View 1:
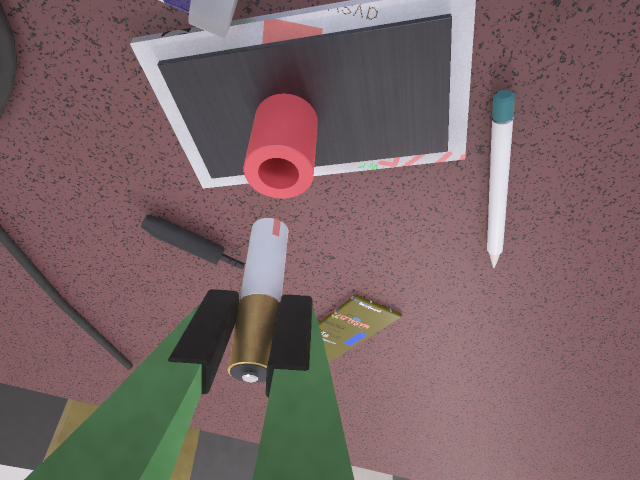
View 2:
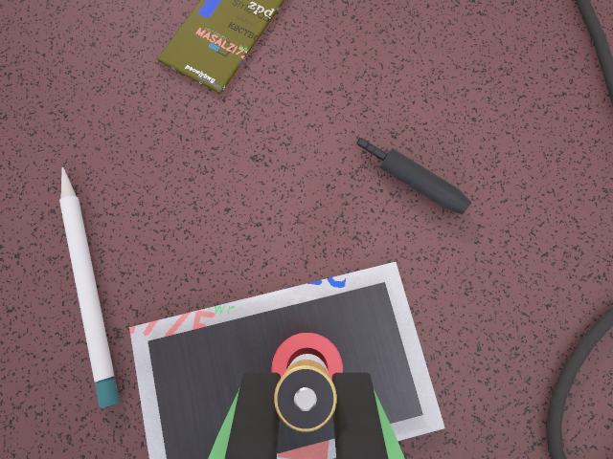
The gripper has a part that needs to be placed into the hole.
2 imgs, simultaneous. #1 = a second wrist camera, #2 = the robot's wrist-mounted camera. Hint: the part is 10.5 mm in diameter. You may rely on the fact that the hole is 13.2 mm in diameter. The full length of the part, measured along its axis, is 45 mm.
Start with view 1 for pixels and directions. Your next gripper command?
It's lined up and straight, so guide it straight in.

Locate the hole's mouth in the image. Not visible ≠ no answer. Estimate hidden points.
[278, 173]

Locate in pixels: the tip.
[270, 229]

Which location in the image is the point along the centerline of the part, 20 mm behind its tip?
[262, 286]

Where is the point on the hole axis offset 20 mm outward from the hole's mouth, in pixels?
[271, 219]

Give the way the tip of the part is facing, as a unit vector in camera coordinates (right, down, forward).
[0.03, -0.76, 0.65]

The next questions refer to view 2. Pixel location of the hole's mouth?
[307, 369]

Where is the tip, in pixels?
[307, 374]

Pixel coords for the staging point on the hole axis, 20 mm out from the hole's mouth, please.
[307, 375]

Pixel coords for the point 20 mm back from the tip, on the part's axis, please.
[306, 382]

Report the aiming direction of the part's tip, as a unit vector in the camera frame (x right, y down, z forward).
[0.01, 0.23, 0.97]

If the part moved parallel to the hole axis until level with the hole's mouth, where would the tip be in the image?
[307, 367]

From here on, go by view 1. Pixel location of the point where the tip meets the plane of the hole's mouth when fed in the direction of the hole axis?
[278, 175]
